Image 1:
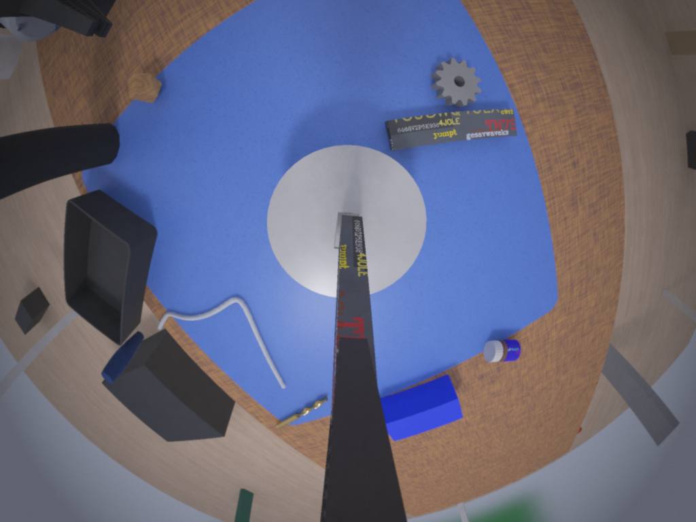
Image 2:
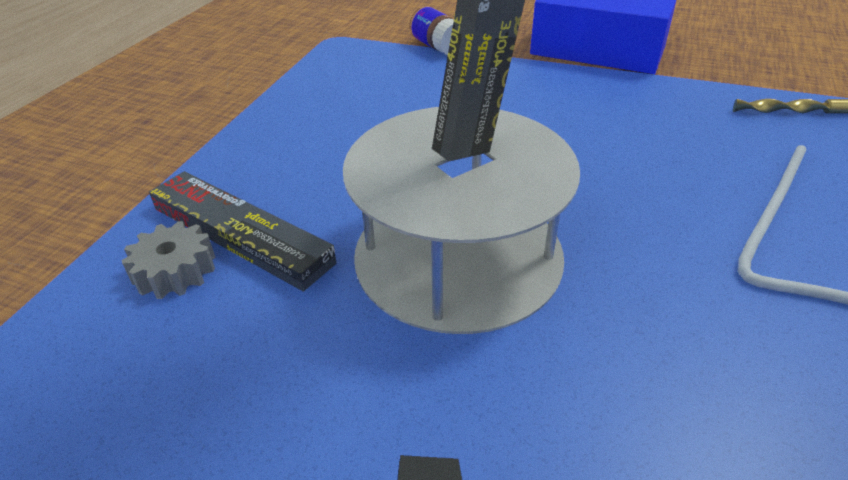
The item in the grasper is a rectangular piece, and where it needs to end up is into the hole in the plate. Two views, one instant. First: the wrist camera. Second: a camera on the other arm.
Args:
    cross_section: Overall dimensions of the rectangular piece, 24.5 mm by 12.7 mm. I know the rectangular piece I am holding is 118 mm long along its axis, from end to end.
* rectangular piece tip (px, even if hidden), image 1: [350, 232]
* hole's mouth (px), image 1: [346, 231]
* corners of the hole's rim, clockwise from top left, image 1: [338, 212], [358, 214], [353, 249], [334, 247]
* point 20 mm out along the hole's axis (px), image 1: [347, 241]
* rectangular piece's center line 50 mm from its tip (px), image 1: [350, 282]
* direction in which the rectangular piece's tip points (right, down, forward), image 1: [0.00, -0.58, 0.82]
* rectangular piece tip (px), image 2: [460, 151]
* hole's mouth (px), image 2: [465, 161]
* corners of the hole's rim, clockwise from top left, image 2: [435, 164], [477, 146], [495, 158], [452, 177]
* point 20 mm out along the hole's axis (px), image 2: [466, 123]
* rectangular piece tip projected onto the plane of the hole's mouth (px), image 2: [460, 160]
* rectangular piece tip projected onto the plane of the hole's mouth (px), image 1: [349, 230]

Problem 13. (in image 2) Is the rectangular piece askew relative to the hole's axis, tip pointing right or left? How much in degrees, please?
left, 9°

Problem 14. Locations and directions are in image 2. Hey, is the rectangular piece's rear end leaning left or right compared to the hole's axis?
right

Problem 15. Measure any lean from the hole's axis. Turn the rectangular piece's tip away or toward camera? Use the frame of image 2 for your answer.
away

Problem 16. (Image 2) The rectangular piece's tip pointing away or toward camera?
toward

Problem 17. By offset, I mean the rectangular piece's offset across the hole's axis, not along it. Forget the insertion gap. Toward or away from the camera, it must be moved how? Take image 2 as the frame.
Toward the camera

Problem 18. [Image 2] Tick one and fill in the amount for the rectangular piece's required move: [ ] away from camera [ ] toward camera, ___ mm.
Toward camera, 1.0 mm

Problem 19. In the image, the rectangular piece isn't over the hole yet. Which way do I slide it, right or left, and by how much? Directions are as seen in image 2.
Right, 2.3 mm

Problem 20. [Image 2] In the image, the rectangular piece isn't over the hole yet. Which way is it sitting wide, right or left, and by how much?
Left, 2.3 mm

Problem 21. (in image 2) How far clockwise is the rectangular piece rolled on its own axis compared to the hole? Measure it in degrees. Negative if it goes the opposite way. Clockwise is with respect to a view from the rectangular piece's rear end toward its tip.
-2

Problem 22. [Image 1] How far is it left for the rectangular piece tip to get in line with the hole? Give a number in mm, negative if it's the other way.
2.4

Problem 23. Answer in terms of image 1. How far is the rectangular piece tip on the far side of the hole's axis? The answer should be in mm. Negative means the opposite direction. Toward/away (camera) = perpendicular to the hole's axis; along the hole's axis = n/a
-0.6
